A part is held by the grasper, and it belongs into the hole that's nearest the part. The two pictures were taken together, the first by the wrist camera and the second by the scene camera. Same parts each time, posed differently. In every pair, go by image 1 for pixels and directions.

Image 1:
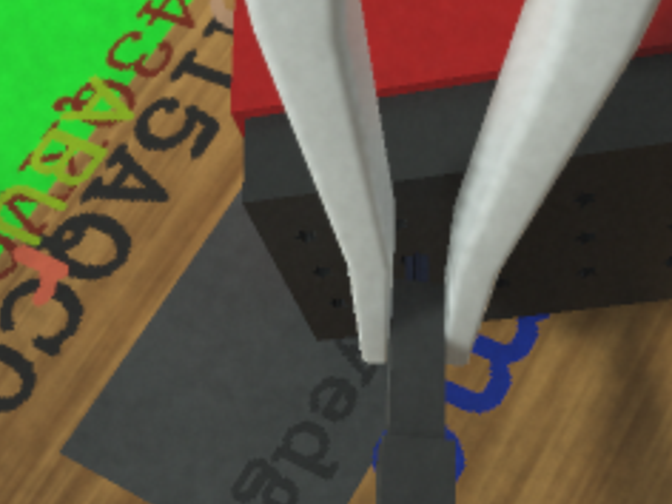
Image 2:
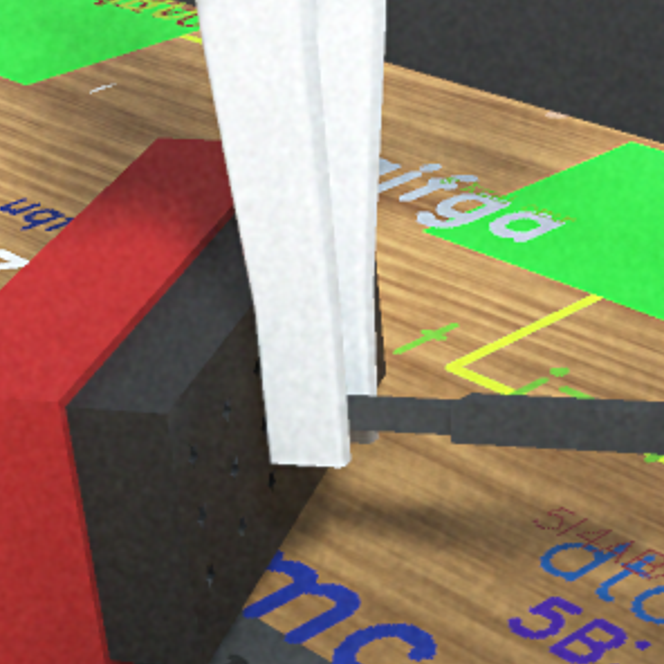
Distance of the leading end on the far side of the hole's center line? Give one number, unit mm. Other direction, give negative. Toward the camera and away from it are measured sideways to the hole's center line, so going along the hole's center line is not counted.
0
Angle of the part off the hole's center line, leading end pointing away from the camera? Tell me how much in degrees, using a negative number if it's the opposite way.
2.2
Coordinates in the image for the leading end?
(417, 258)
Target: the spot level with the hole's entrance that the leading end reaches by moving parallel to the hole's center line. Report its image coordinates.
(416, 225)

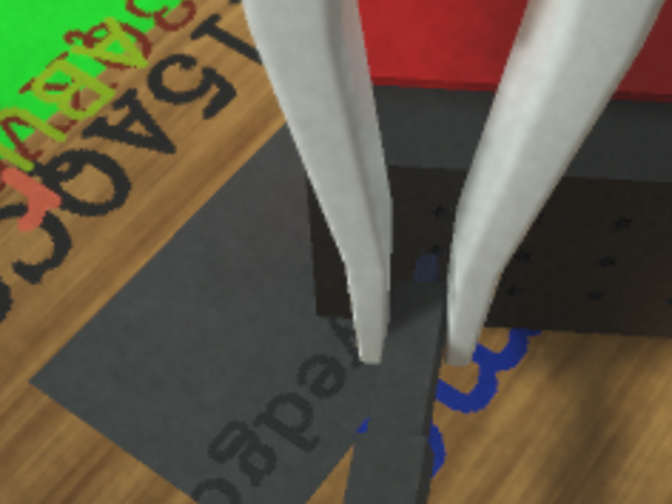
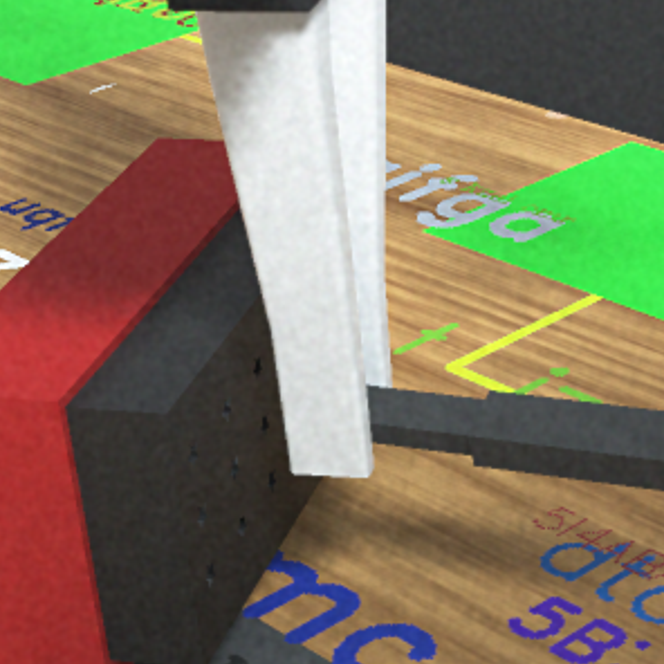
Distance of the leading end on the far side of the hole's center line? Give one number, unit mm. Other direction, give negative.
-3
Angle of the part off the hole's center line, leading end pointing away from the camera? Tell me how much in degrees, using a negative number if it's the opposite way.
0.2
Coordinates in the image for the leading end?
(428, 258)
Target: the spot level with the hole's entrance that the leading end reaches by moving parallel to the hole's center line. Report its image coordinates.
(431, 201)

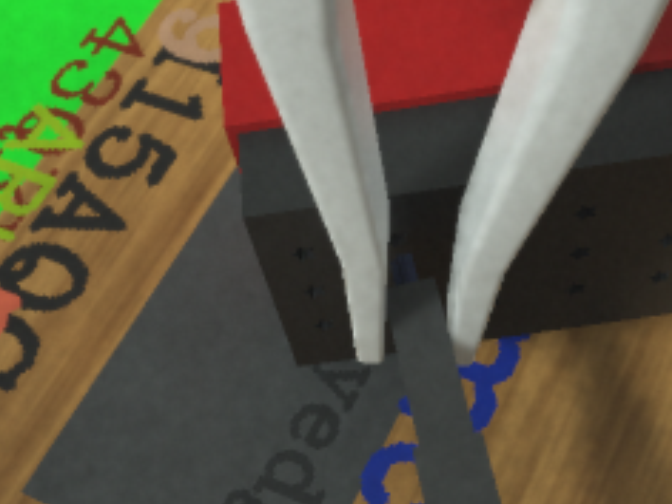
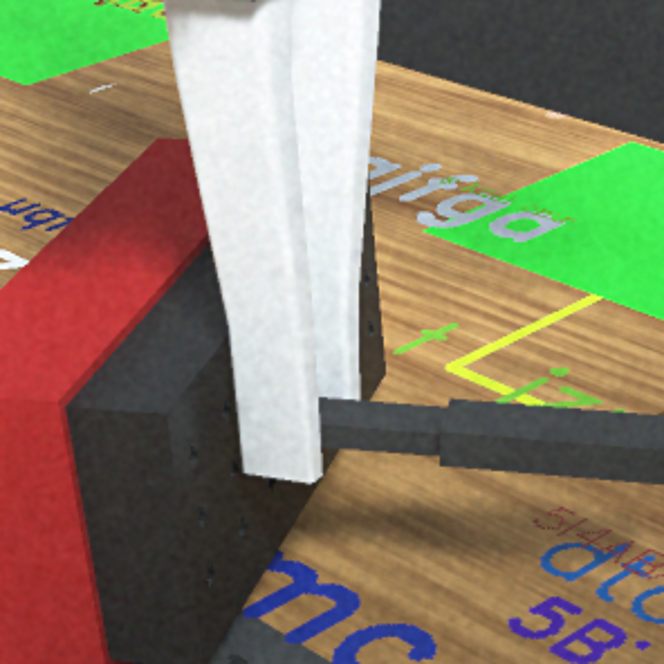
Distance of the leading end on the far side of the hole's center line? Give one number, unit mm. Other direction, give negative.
1
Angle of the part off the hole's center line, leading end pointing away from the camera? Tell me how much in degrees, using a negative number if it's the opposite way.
-3.7
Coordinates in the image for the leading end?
(402, 258)
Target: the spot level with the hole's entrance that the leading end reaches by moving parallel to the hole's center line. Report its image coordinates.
(400, 244)

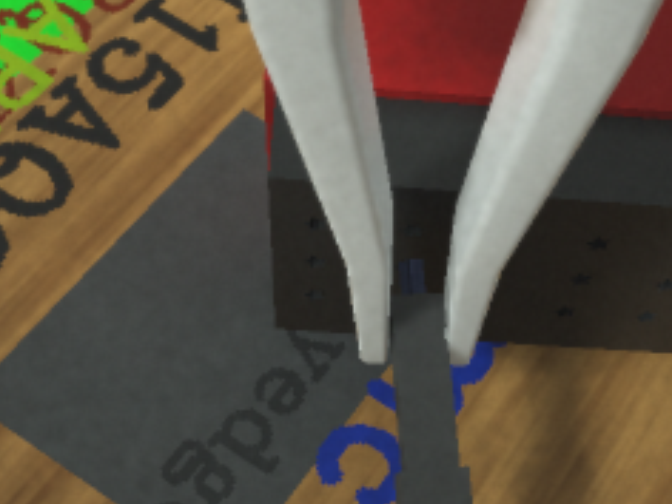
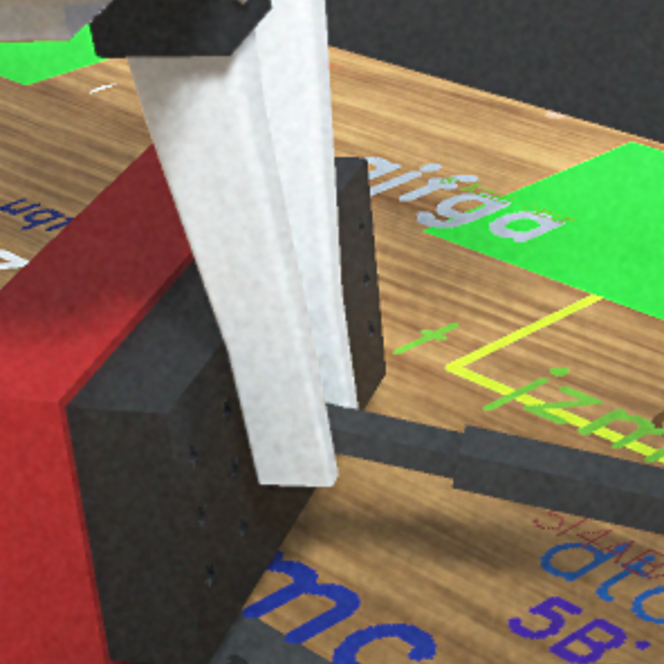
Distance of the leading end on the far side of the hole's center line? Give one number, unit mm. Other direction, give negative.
0
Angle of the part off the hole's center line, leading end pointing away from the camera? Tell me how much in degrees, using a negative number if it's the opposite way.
-15.1
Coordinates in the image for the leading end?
(411, 261)
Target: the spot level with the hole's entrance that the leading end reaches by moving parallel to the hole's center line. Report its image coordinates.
(411, 231)

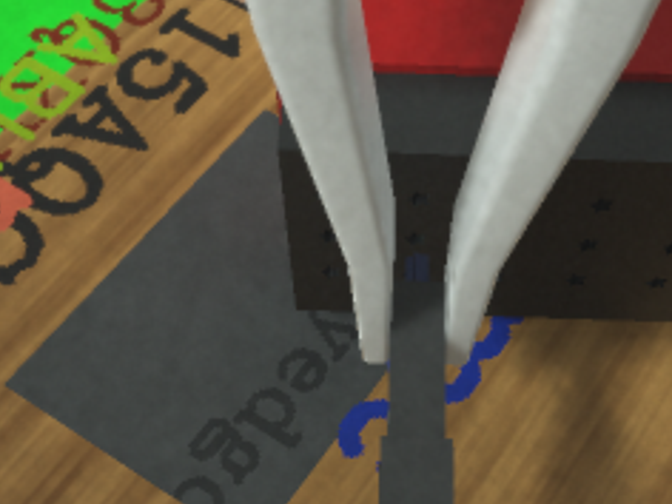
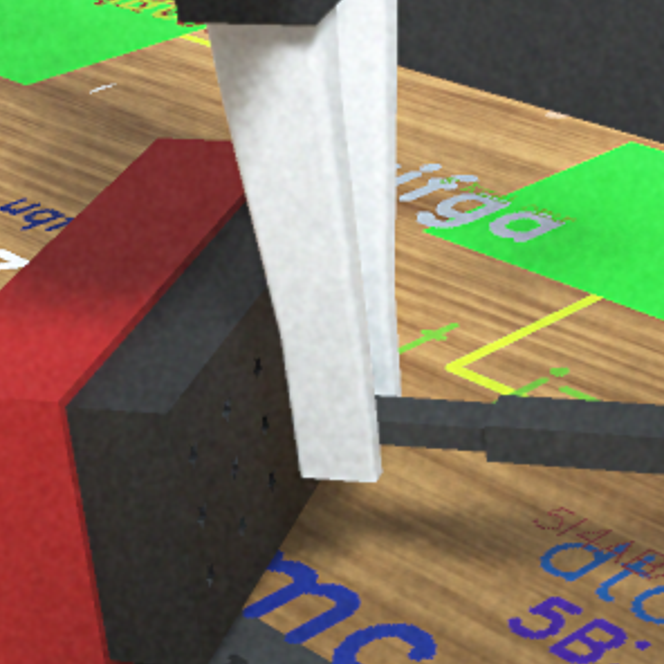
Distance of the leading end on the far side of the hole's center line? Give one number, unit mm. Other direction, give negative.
0
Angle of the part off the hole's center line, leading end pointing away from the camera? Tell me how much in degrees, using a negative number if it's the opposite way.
0.0
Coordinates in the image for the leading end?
(418, 258)
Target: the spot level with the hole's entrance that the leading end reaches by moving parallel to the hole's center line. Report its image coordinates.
(418, 199)

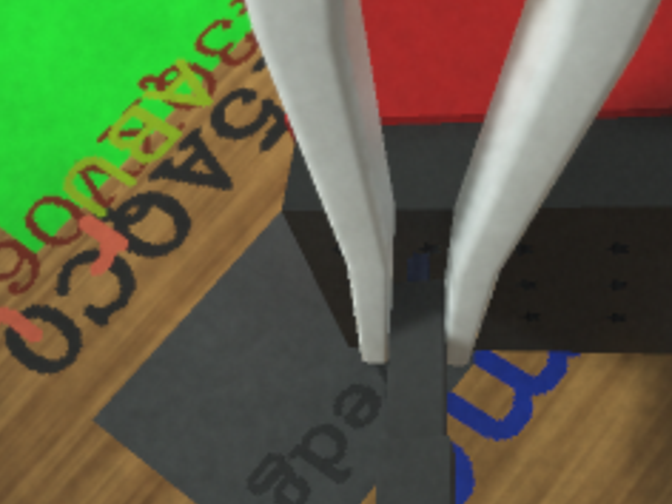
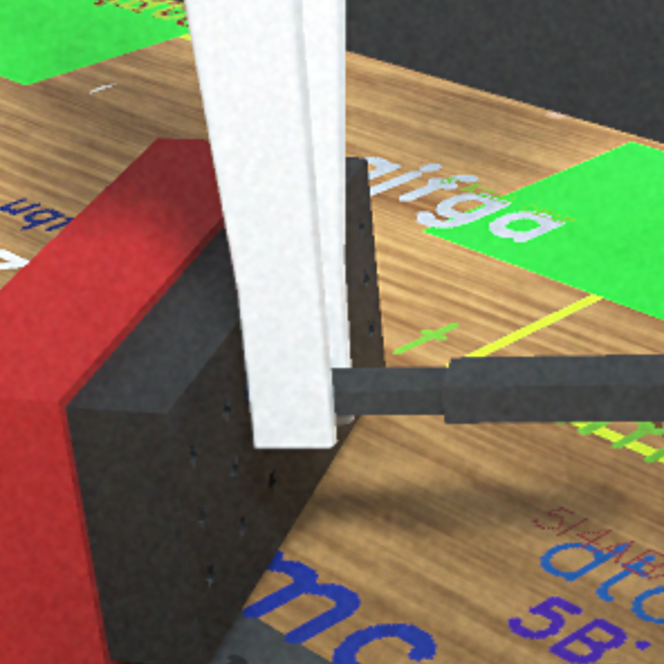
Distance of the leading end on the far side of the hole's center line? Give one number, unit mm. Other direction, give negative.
-3
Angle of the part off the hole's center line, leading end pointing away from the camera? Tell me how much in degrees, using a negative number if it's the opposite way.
3.0
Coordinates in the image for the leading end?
(419, 258)
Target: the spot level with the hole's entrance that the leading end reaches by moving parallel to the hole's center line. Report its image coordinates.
(421, 236)
